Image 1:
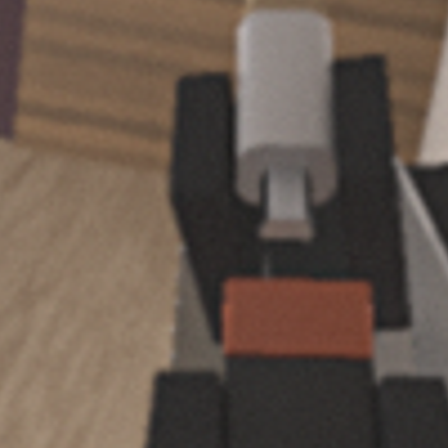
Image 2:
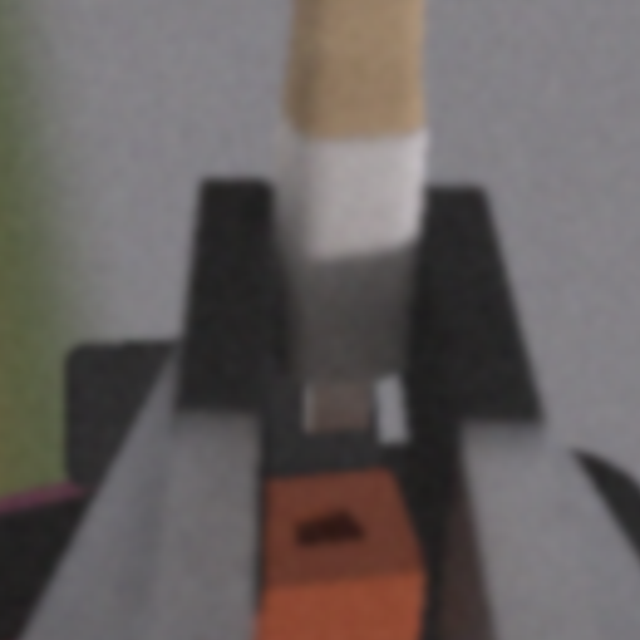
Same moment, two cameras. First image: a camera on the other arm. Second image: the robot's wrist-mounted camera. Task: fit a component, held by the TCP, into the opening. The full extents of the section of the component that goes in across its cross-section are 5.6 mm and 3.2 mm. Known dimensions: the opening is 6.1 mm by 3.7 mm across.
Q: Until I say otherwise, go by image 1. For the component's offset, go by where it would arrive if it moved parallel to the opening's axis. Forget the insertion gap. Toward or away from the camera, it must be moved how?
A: Away from the camera
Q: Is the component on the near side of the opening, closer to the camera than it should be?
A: Yes
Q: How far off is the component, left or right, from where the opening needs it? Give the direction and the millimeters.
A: 0.6 mm left
